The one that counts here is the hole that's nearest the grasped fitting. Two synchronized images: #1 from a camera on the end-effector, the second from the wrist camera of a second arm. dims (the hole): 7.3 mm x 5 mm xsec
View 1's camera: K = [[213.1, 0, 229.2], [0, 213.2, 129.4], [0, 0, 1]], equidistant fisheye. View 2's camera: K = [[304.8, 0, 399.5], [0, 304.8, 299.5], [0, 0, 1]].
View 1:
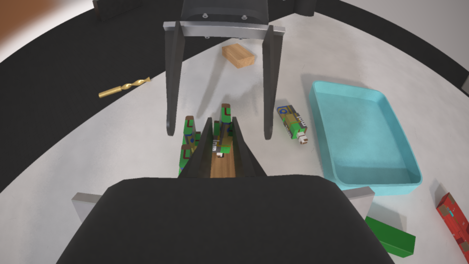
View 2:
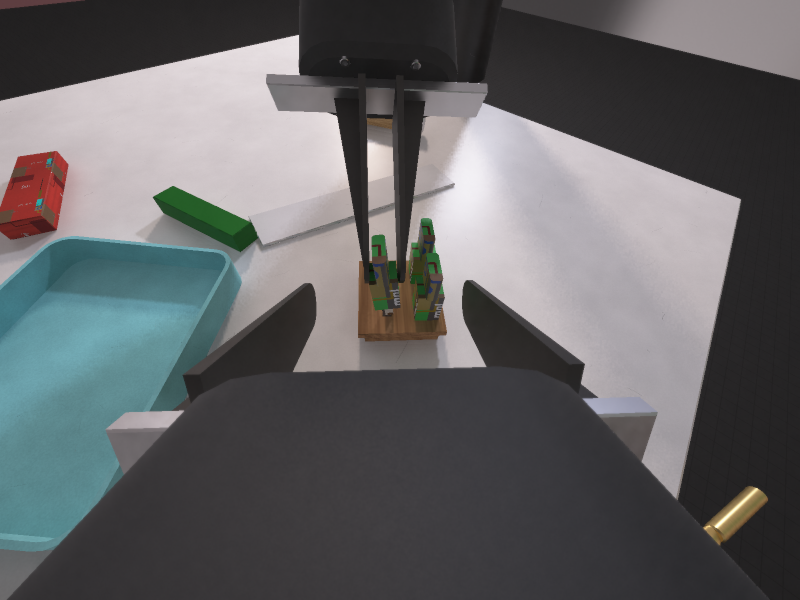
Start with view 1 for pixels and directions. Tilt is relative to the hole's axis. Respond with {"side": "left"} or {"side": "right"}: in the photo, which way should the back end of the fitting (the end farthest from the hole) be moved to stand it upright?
{"side": "left"}
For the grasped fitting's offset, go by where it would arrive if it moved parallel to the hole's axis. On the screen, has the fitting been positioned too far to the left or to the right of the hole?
It has been positioned too far to the left.
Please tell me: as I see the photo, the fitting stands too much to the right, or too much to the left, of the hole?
Too much to the left
